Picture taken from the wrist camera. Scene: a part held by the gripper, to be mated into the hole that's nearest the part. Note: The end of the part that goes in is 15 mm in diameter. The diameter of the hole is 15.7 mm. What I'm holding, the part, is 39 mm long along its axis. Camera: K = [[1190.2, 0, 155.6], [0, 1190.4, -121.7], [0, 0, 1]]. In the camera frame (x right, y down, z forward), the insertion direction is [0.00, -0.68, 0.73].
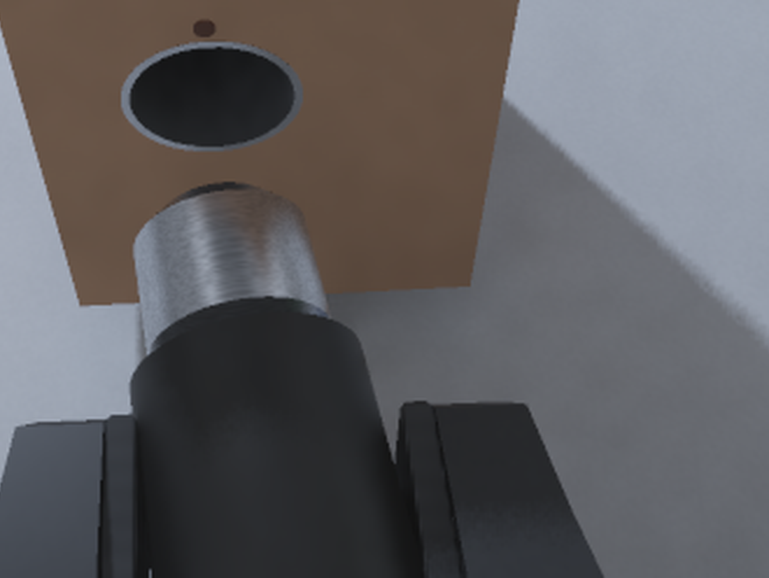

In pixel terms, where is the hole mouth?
(211, 99)
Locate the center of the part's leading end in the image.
(215, 217)
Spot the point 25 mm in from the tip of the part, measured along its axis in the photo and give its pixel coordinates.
(275, 522)
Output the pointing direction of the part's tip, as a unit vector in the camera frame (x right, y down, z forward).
[-0.13, -0.66, 0.74]
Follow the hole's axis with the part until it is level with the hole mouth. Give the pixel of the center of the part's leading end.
(210, 98)
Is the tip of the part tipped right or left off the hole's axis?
Left
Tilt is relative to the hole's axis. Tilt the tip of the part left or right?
Right
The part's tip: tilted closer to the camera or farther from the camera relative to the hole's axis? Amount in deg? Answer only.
Farther, 1°
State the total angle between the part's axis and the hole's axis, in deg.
8°
